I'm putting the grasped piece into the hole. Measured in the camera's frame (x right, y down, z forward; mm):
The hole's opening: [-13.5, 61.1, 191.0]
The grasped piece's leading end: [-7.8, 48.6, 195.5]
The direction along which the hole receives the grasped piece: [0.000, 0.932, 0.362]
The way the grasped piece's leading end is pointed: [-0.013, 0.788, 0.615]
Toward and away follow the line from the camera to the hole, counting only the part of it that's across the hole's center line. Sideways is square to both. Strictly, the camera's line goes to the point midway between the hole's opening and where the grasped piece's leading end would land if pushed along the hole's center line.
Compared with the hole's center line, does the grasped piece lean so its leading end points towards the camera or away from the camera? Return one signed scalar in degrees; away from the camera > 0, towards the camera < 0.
17
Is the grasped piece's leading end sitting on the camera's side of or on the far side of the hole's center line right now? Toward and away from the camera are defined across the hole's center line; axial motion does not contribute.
Far side
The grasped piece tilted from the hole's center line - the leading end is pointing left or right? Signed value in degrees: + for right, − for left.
0
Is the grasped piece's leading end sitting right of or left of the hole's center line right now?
Right
